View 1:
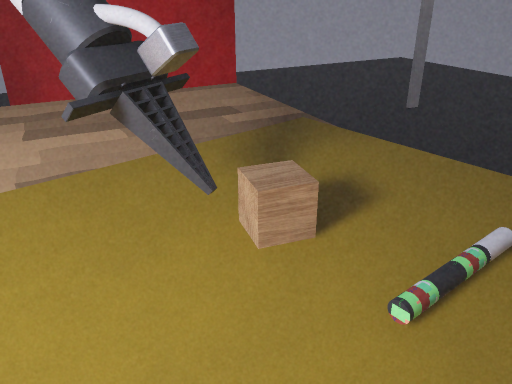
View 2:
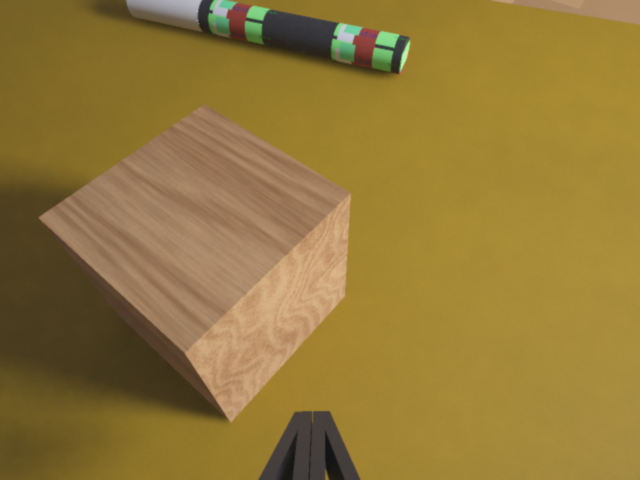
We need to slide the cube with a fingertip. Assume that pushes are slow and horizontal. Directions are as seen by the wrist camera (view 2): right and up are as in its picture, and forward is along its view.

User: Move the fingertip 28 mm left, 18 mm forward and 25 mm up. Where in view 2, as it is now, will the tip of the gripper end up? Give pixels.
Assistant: (197, 293)

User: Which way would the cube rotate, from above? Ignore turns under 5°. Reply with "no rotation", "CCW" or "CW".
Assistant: CW

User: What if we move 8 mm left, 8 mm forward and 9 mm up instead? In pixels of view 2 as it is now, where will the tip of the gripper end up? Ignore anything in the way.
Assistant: (275, 370)

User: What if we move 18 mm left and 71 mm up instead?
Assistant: (221, 69)
